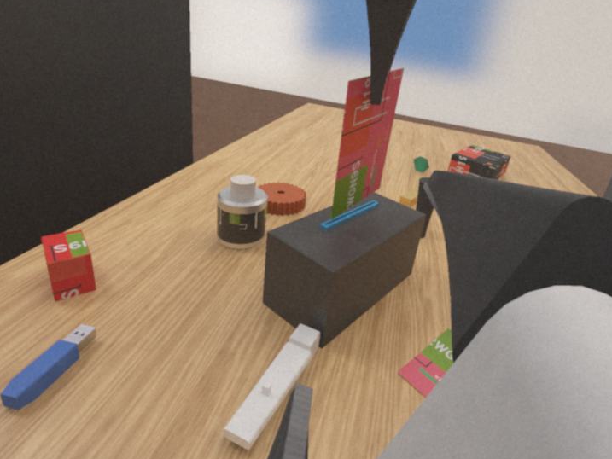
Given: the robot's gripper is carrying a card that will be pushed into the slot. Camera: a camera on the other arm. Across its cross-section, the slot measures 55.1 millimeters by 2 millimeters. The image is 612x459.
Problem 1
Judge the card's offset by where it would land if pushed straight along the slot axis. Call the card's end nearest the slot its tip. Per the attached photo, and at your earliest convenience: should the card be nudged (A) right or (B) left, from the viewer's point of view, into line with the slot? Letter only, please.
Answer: B
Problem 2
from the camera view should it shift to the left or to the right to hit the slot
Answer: to the left
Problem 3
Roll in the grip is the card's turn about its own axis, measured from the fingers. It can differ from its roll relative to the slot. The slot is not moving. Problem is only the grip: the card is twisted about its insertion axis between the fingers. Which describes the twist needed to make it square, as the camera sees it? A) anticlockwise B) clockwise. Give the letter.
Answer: A
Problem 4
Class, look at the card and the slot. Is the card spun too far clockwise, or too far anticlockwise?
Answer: anticlockwise
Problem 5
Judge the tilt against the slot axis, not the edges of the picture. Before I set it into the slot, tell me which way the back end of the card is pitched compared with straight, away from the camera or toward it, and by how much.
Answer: Toward the camera by 9°
